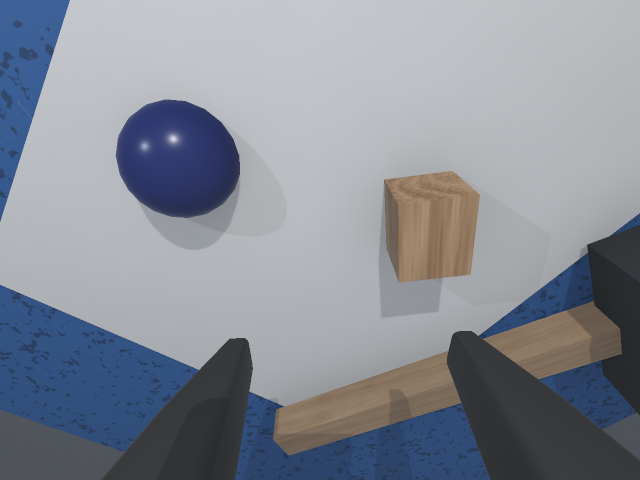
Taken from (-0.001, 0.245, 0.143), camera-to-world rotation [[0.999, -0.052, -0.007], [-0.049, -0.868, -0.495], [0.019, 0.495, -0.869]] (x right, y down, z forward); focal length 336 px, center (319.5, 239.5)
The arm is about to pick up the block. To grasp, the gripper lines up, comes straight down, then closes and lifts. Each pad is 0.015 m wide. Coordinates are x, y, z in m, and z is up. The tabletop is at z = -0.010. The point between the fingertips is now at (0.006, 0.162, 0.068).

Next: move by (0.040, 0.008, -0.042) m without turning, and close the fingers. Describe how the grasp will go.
The fingers miss it, and close on air.
